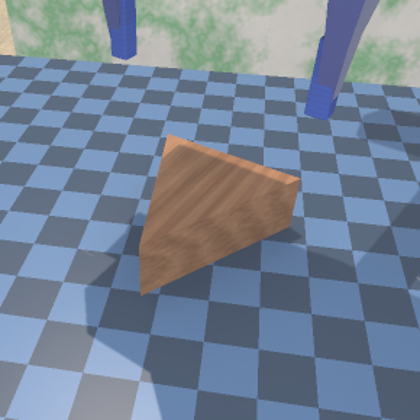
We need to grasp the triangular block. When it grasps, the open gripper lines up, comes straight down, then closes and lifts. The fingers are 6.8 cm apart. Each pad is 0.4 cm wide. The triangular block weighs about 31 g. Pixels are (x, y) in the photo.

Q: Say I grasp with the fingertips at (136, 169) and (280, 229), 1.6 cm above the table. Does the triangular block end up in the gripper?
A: Yes.
